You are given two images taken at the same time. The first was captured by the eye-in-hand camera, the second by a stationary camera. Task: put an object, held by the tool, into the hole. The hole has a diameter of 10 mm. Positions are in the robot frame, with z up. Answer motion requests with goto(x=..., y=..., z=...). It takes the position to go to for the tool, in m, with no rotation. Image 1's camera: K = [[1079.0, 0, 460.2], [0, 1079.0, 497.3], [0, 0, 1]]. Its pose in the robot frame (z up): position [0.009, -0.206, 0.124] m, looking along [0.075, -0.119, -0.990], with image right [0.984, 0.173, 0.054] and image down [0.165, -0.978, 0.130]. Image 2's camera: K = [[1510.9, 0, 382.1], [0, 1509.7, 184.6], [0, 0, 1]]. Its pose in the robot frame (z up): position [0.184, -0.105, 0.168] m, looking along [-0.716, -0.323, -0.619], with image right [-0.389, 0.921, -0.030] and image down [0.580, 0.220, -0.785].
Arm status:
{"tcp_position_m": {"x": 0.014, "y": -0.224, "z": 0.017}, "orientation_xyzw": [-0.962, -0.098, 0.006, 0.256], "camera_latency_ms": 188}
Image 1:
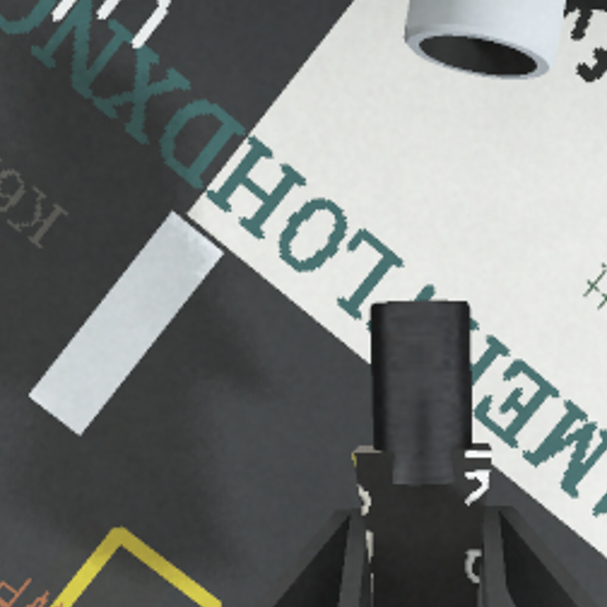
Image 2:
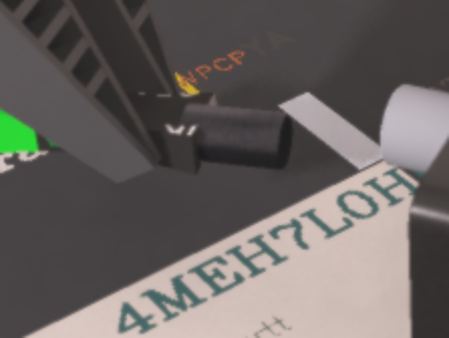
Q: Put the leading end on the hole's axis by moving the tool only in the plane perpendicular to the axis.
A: goto(x=0.015, y=-0.224, z=0.027)

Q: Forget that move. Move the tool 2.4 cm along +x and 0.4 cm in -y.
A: goto(x=0.038, y=-0.228, z=0.017)
